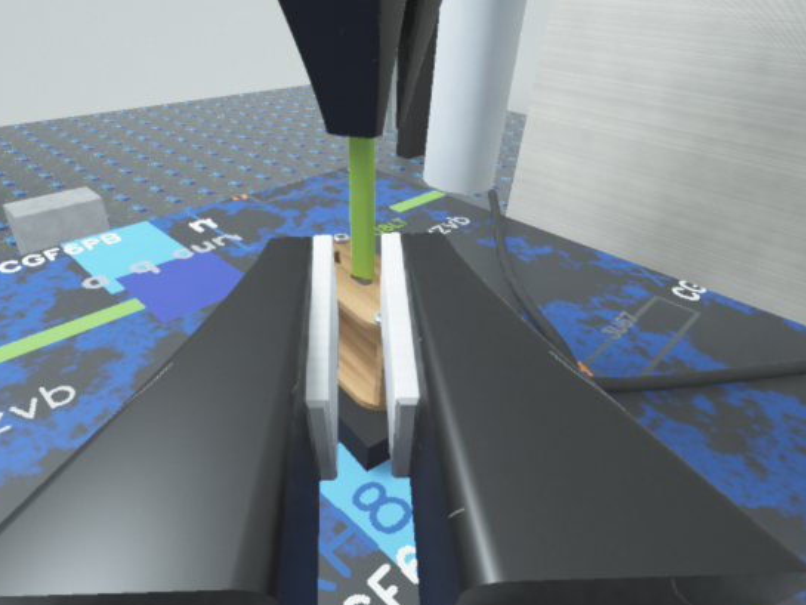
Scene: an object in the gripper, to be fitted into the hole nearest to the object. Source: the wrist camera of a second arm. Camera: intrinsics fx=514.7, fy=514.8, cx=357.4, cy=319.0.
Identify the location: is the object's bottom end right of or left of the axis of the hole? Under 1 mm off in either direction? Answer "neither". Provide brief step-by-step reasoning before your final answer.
Tip at x=362, y=276, hole at x=361, y=278
Gap along the axis ≈ 1.9 mm
Pushed straight in, it lands at x=362, y=280
Its miss has a component of 1.3 px right
Scale that way ≈ 2.73 px/mm
Offset = 1.3 / 2.73 = 0.5 mm
Final answer: neither
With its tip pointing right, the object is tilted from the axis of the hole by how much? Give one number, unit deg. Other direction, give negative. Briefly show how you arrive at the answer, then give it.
Tip at x=362, y=276
30 mm back along its center line: x=362, y=194
If it were straight, that would be at x=366, y=197
The difference has a component of 4.8 px left
At about 3.02 px/mm, that's 4.8 / 3.02 = 1.6 mm
Its top leans asin(1.6 / 30) = 3° that way, so its tip points right
Final answer: 3
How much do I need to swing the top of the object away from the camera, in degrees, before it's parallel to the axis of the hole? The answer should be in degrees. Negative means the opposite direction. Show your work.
If it were straight, the object would be seen about 60° from end-on
It's seen about 64° from end-on
Its top leans 64 - 60 = 4° farther from the camera, so its tip points closer to the camera
Final answer: -4
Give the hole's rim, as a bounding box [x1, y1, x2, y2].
[350, 272, 372, 285]
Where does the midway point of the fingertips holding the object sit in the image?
x=366, y=131
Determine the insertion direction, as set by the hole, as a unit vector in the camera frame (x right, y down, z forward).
[-0.04, 0.82, 0.57]
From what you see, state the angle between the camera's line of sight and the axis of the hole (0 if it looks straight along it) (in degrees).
60 degrees
